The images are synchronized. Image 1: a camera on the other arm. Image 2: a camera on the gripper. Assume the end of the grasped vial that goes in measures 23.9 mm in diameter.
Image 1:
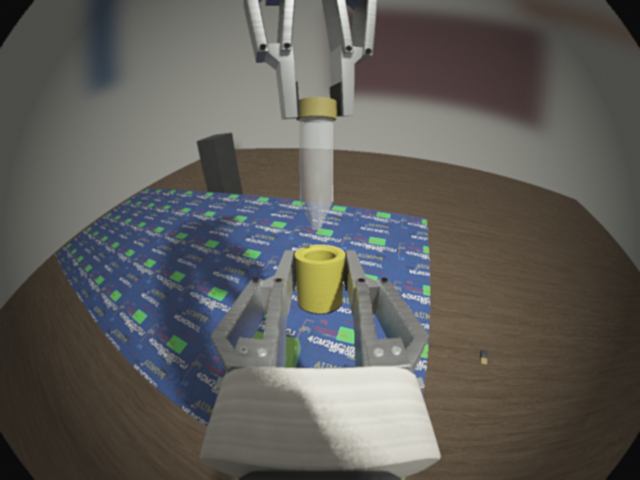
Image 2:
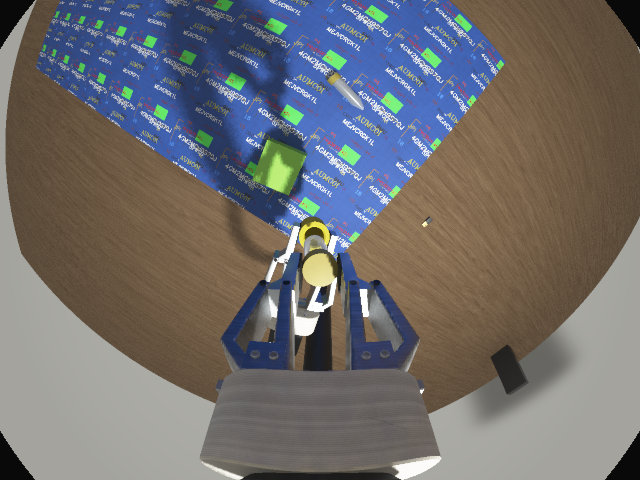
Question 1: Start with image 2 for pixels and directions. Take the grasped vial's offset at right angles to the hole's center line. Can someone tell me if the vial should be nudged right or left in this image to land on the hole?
It should be nudged right.
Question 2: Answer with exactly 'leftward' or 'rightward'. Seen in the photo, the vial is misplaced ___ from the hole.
leftward
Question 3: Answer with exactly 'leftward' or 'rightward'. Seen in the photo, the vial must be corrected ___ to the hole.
rightward
